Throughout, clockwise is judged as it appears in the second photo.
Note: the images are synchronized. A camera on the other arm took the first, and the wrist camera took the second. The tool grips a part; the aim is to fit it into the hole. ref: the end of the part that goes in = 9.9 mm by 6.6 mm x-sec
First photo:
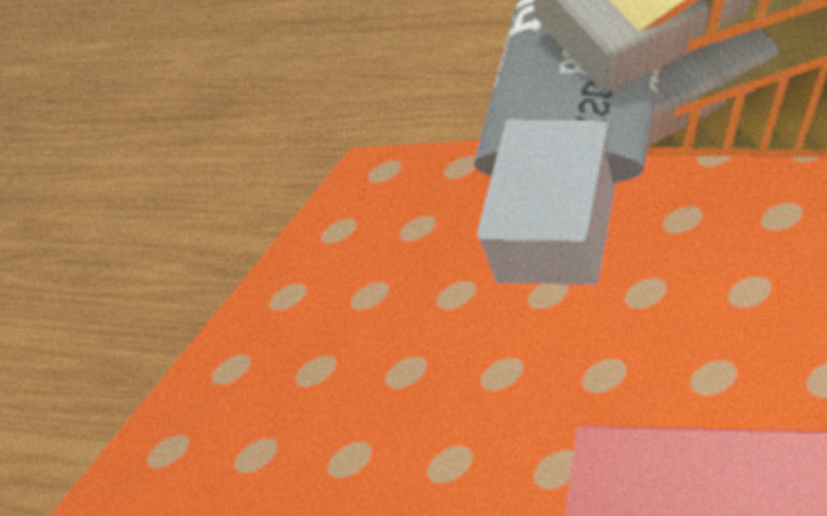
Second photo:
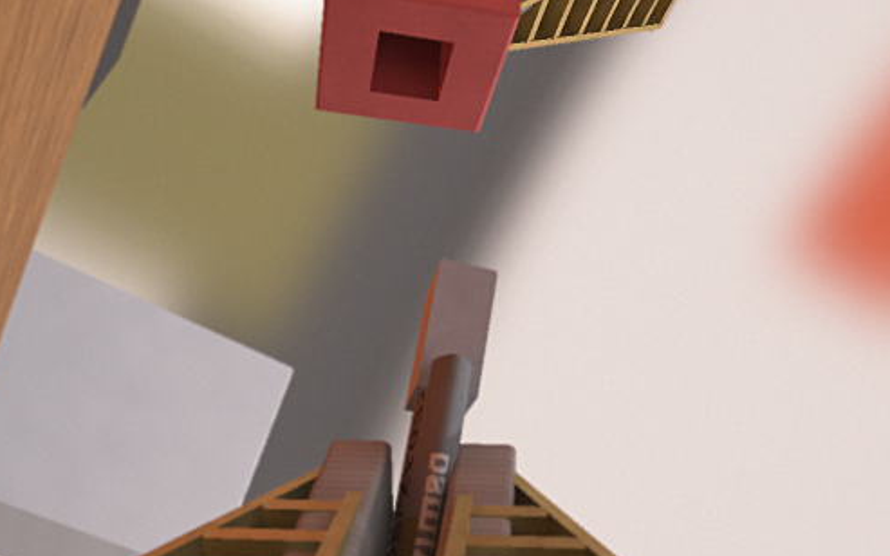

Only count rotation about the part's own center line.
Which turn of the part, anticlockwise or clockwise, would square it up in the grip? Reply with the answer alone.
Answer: anticlockwise
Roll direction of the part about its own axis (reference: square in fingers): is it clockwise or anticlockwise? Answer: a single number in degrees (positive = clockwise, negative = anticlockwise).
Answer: 14
